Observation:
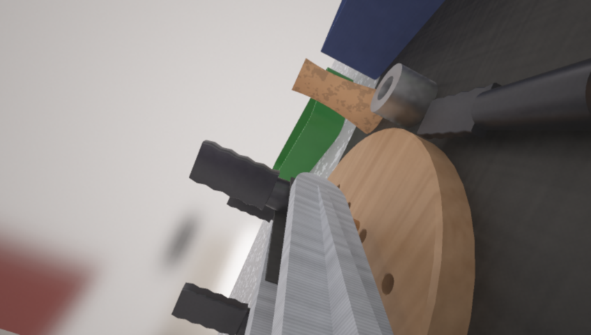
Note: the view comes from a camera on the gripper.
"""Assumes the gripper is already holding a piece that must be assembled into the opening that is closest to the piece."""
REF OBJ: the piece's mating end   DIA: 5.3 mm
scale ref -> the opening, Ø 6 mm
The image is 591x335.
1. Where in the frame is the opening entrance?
(362,236)
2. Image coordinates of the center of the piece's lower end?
(356,227)
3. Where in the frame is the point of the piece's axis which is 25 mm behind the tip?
(297,201)
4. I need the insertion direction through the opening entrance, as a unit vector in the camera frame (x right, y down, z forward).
[0.90, 0.41, 0.13]
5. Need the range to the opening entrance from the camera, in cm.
11.1 cm
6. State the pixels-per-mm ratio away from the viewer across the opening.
1.2
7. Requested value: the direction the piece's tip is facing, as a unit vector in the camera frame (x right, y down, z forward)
[0.90, 0.41, 0.13]
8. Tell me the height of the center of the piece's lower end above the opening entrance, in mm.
5.3
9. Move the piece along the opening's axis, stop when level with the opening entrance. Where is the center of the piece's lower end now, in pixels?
(368,232)
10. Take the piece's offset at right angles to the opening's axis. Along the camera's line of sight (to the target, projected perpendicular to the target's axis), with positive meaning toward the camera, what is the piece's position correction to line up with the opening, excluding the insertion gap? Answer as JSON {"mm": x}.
{"mm": -3.9}
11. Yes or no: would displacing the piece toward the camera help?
No
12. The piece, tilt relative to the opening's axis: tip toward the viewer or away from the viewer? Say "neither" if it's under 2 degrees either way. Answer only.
neither
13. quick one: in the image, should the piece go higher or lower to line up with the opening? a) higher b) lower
b
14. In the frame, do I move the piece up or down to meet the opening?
down
